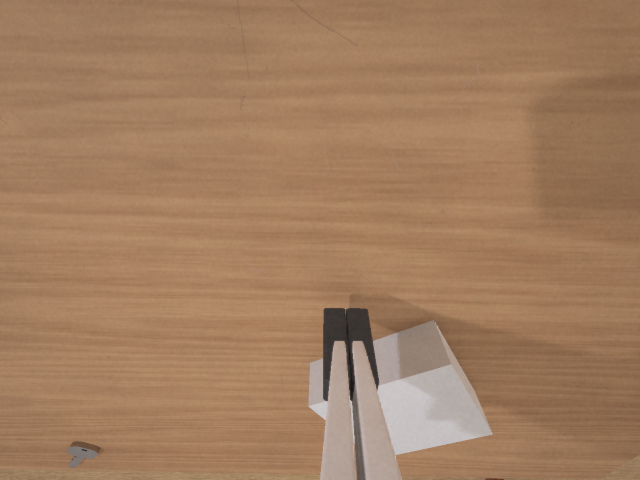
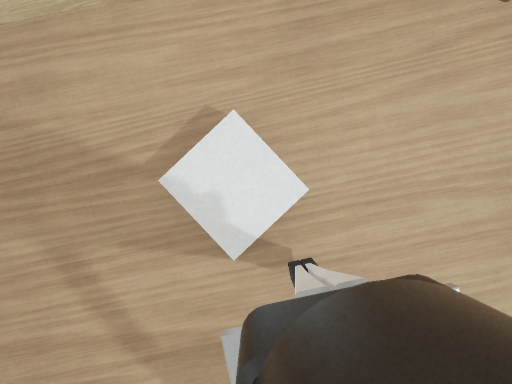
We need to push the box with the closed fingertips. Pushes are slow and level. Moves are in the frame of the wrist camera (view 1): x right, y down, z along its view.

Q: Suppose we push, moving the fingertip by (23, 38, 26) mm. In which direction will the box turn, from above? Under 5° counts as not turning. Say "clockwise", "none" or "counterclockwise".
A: none
